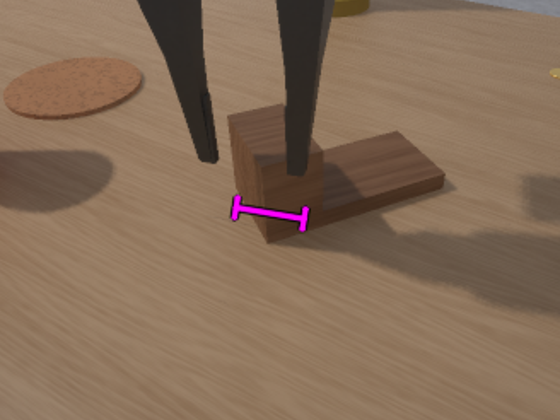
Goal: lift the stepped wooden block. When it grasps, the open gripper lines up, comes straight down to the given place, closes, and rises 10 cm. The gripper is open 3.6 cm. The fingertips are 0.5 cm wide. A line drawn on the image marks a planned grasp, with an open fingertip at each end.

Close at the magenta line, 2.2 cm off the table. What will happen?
It slips out as the fingers close.
